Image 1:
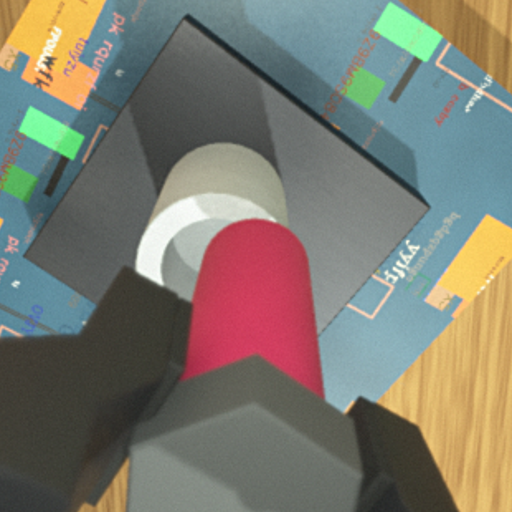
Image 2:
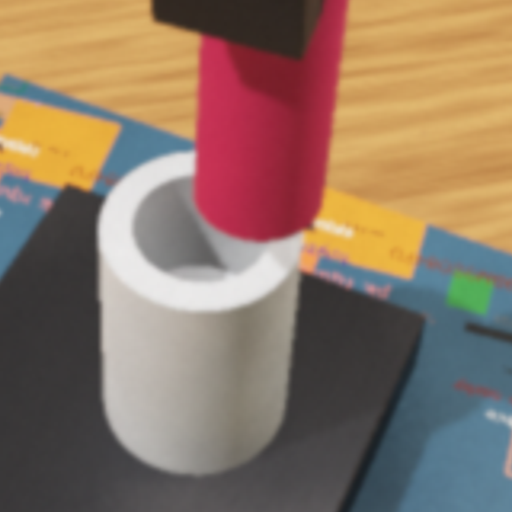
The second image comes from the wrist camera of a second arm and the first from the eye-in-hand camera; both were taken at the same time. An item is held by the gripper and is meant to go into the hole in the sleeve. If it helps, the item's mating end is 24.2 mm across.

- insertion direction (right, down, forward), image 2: [-0.03, 0.69, 0.72]
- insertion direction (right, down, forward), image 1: [0.02, -0.38, 0.93]
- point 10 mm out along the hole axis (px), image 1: (213, 285)
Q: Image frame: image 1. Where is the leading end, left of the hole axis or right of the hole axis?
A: right
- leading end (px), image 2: (258, 192)
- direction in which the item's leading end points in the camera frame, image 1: [0.05, -0.36, 0.93]
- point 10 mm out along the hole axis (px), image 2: (202, 193)
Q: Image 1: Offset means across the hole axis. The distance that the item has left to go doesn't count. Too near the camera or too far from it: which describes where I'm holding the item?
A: Too near the camera.
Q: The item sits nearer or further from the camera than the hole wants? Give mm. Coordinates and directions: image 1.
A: Nearer, 8.7 mm.
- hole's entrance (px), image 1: (215, 270)
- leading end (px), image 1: (255, 270)
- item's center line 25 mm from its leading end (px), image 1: (252, 315)
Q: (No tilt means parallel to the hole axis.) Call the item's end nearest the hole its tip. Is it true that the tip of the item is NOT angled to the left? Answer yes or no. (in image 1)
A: yes
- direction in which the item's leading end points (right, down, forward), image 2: [-0.03, 0.71, 0.70]
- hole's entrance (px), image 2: (201, 226)
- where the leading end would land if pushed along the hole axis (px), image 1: (255, 240)
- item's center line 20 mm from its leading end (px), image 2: (265, 115)
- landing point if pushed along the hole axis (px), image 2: (253, 260)
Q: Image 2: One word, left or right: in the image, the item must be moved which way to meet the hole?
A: left
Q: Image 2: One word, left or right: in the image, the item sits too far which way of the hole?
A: right
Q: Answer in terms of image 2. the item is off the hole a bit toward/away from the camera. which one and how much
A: toward, 7.6 mm
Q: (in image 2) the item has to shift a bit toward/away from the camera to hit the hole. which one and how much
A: away, 7.6 mm
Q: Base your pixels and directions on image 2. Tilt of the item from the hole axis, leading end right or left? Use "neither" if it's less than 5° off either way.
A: neither
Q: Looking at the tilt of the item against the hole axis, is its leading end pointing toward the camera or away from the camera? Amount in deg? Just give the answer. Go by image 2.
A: 2° toward
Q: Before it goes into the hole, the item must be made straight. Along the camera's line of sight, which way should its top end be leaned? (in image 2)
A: Toward the camera
